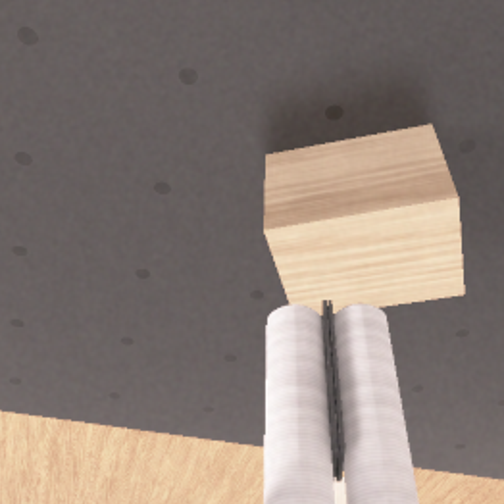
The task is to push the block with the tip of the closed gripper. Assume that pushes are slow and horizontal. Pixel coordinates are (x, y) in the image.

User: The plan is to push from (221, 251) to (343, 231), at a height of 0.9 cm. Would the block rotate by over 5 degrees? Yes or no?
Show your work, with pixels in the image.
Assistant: In the image, it goes mostly right.
The center of mass is at (362, 223). Projected to the push's height, it's at (359, 202).
The push's line passes below the center of mass.
Pushing right, below the center of mass, turns it counterclockwise.
Answer: Yes
